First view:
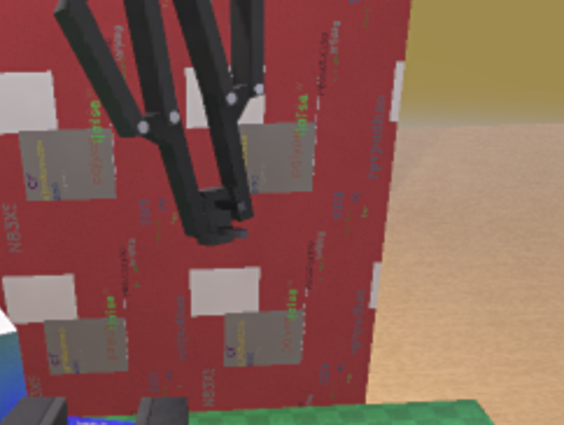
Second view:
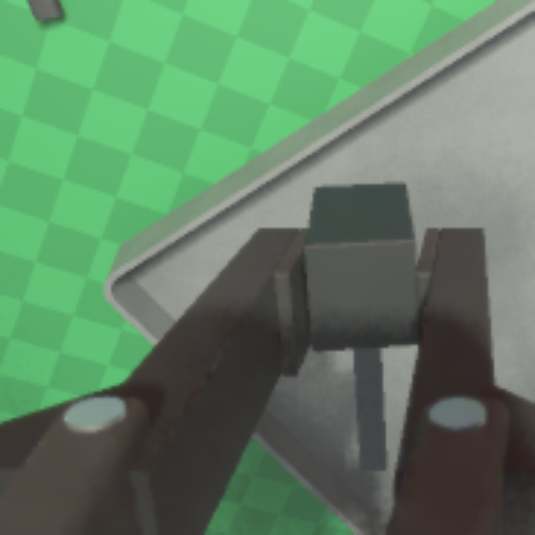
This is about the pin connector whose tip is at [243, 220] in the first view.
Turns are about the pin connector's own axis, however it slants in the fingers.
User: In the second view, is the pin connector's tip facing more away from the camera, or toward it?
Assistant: away

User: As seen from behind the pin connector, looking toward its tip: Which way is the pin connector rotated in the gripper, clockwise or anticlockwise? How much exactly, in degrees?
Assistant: 9 degrees anticlockwise

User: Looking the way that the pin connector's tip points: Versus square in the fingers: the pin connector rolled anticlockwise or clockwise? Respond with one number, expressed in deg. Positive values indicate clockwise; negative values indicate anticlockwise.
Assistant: -9
